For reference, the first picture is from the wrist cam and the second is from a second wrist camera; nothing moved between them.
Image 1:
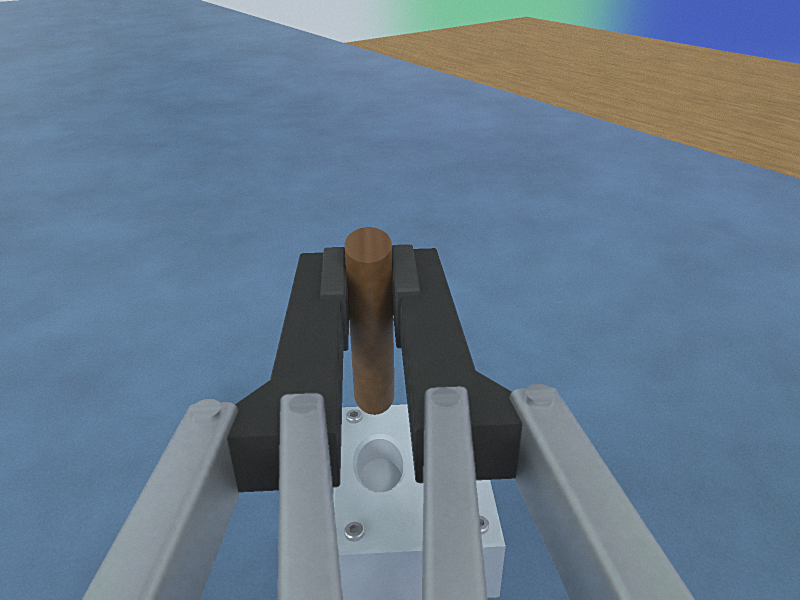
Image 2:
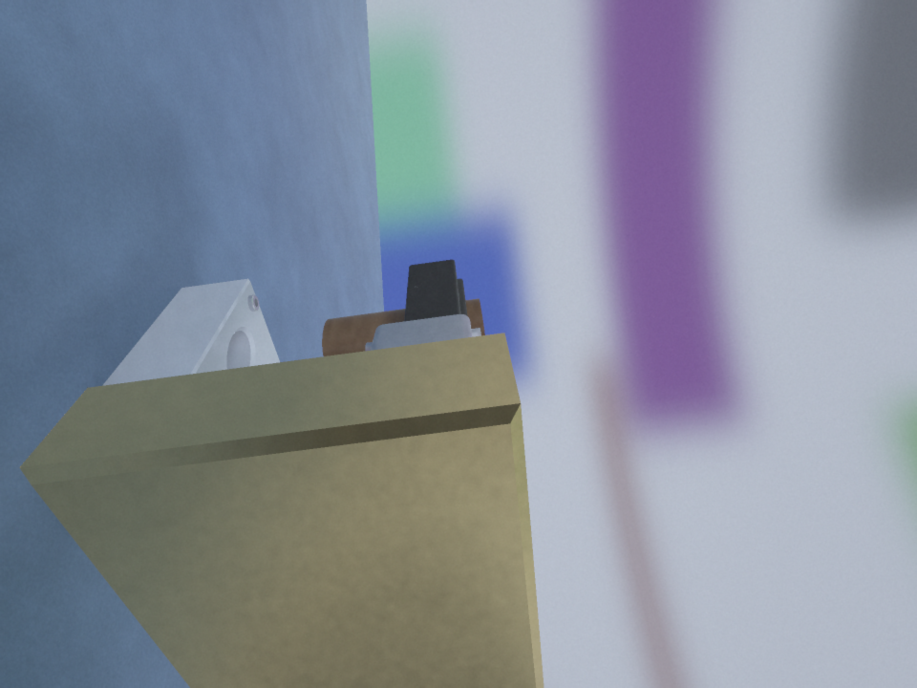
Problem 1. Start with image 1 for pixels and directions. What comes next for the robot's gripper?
It's lined up and straight, so slide it straight in.
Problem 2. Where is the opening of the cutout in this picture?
[379, 461]
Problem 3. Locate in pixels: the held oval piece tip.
[374, 391]
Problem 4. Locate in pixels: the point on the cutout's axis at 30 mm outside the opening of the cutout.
[376, 375]
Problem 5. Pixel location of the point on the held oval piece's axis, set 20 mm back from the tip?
[371, 327]
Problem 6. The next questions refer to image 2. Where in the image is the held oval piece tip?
[329, 341]
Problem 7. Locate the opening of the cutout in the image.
[242, 357]
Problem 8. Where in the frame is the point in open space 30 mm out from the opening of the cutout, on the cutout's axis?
[350, 342]
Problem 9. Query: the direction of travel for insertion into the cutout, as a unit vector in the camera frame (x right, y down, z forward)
[-0.99, 0.13, 0.02]
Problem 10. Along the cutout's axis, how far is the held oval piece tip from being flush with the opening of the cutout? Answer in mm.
24.1 mm
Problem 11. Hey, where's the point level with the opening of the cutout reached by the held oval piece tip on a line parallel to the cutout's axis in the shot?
[242, 353]
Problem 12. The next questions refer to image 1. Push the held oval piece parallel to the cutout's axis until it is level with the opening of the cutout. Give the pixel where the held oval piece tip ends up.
[377, 459]
